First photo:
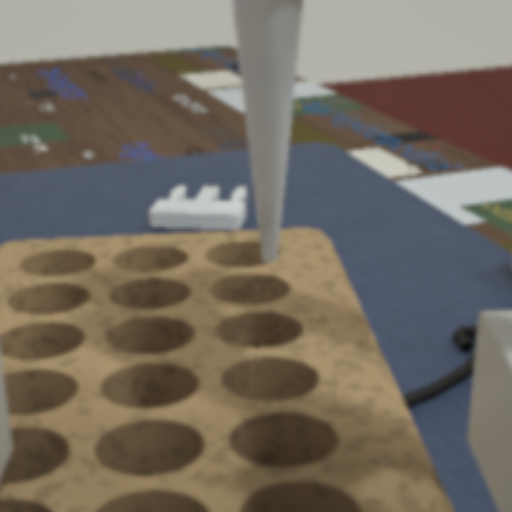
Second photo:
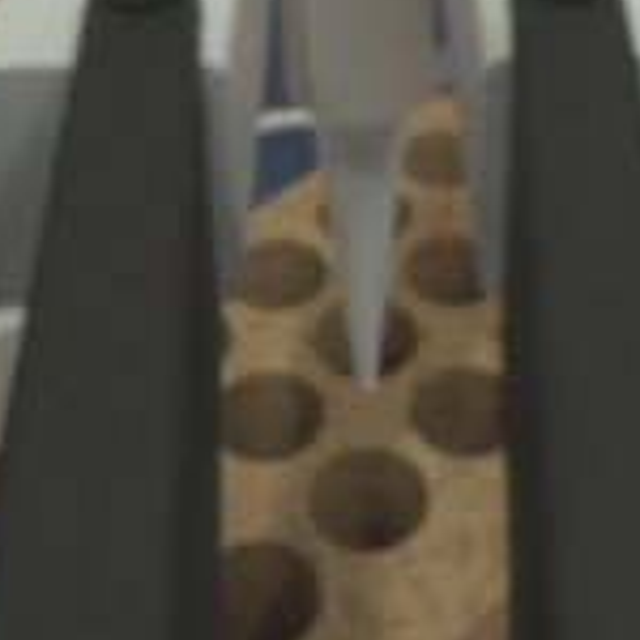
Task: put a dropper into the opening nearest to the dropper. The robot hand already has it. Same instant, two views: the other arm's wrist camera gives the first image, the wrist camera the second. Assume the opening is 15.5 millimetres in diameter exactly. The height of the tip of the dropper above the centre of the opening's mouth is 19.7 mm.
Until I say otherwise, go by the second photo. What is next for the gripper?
It's lined up and straight, so push it straight in.
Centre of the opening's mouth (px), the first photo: (270, 378)
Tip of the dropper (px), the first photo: (269, 259)
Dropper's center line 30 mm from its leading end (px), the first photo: (268, 47)
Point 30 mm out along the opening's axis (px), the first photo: (268, 191)
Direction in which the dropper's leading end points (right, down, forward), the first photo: [0.01, 0.88, 0.48]
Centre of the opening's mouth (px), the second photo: (367, 497)
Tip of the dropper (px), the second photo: (365, 384)
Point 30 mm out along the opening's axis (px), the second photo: (364, 318)
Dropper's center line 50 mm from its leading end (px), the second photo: (358, 30)
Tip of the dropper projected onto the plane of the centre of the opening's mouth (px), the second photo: (367, 498)
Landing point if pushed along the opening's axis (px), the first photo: (270, 378)
